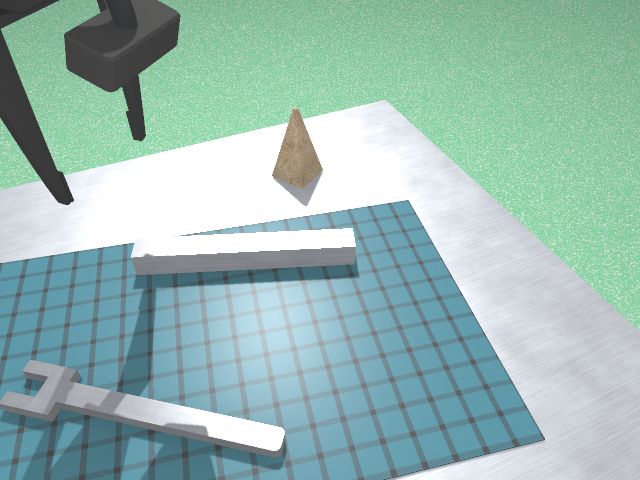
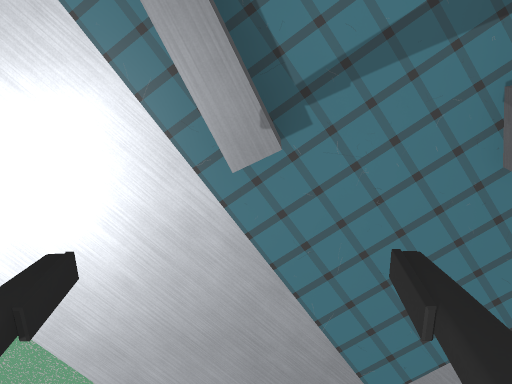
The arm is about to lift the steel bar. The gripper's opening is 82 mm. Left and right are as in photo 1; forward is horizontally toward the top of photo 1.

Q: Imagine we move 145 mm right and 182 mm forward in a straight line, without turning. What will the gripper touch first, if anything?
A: Nothing
